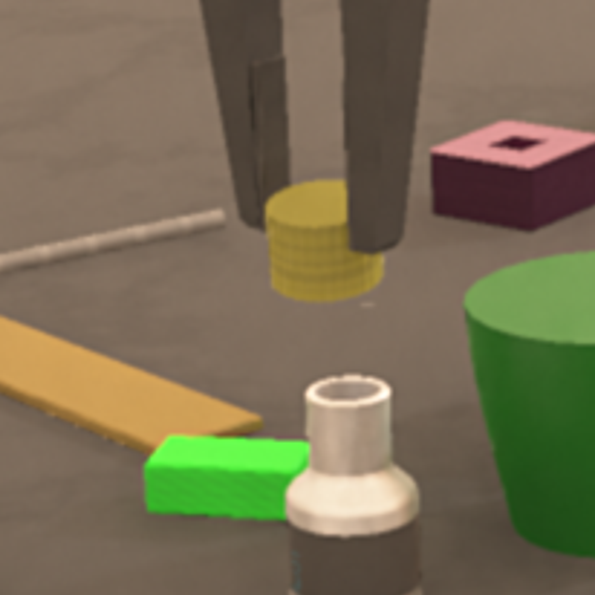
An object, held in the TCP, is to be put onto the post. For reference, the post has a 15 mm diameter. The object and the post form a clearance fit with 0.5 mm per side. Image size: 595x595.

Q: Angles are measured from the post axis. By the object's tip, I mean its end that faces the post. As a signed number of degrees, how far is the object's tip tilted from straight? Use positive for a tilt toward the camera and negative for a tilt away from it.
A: -8.1°

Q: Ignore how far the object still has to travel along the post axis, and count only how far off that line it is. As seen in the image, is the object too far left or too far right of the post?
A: Too far left

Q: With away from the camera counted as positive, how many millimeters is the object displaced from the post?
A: 5.6 mm

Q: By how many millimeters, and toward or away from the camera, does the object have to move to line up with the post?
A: 5.6 mm toward the camera.
